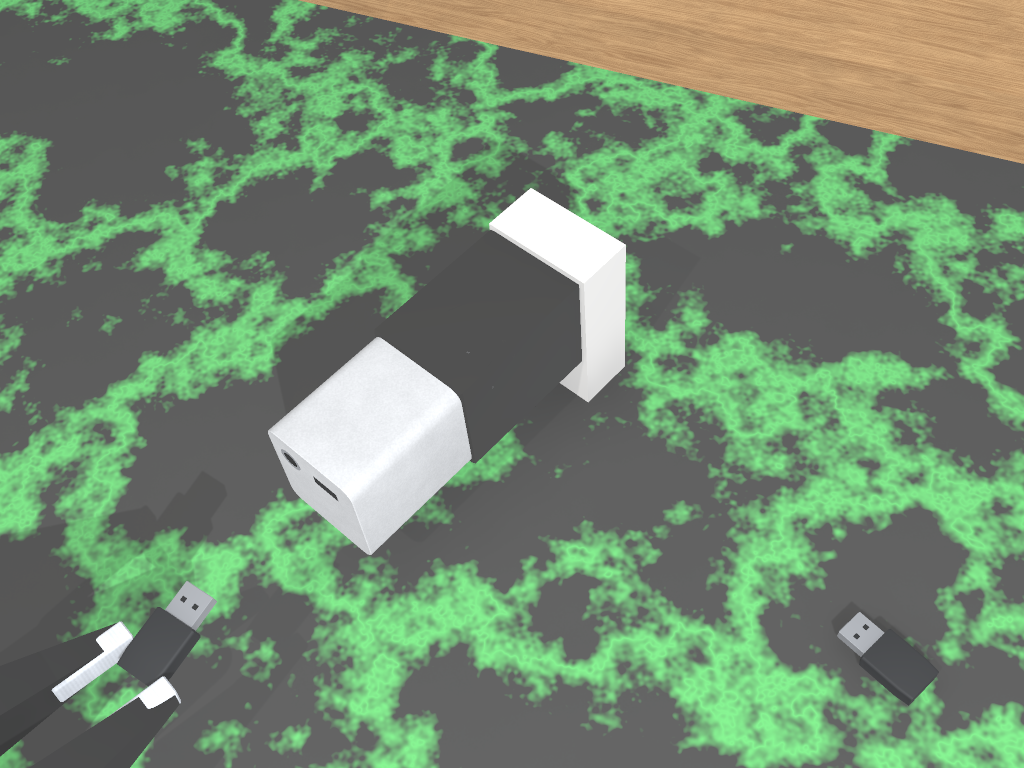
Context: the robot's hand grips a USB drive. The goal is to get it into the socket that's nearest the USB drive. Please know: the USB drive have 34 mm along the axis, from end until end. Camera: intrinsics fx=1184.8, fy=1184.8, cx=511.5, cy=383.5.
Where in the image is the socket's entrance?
(325, 488)
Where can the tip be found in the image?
(202, 590)
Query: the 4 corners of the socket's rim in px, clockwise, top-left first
(312, 475), (336, 495), (338, 501), (315, 482)
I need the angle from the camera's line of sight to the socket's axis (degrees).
77
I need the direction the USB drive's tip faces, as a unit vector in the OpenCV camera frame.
[0.54, -0.78, 0.33]
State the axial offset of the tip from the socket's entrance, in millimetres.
54.5
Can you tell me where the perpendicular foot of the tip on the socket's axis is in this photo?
(207, 596)
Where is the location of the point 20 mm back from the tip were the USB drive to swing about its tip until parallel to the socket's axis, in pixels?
(155, 632)
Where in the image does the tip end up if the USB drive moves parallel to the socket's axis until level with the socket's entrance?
(320, 484)
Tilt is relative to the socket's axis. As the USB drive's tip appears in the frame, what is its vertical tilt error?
Tip tilted up
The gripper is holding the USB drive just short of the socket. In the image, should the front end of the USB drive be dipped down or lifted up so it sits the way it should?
down
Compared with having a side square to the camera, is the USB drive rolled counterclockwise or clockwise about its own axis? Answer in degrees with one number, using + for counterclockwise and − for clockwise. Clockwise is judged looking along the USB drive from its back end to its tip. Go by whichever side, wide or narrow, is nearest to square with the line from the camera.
27
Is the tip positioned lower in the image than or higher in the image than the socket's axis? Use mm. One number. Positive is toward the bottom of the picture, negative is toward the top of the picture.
-2.6
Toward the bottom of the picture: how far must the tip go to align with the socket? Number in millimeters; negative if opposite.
2.6
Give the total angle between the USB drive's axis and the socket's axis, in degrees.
12
